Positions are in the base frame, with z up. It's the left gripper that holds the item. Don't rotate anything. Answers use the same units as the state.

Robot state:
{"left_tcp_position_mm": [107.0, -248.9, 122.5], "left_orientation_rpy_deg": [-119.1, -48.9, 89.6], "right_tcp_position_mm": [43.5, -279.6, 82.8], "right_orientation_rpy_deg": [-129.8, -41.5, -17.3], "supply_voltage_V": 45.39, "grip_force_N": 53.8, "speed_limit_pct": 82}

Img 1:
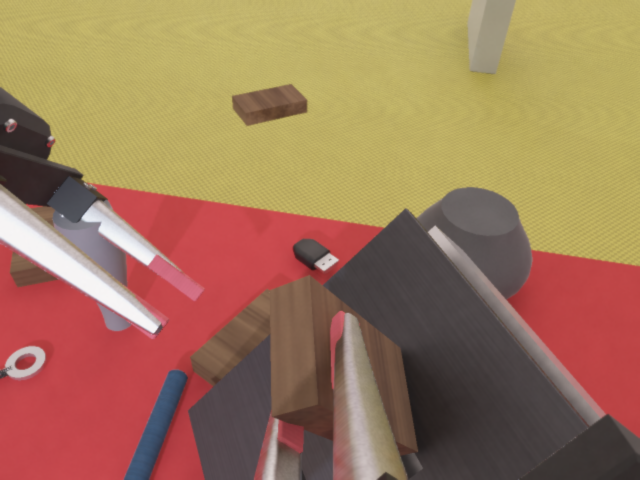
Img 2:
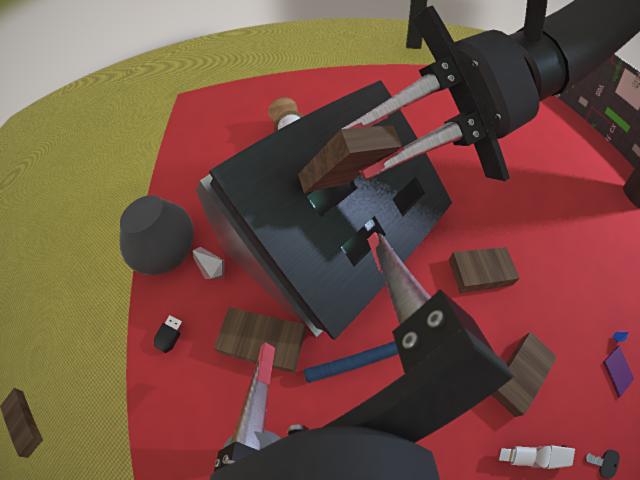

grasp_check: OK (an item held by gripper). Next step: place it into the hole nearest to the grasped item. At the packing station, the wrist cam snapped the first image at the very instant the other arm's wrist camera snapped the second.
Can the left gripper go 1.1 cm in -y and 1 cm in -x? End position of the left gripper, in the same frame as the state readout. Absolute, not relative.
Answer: [97.0, -259.9, 122.5]
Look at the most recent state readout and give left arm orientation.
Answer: [-119.1, -48.9, 89.6]
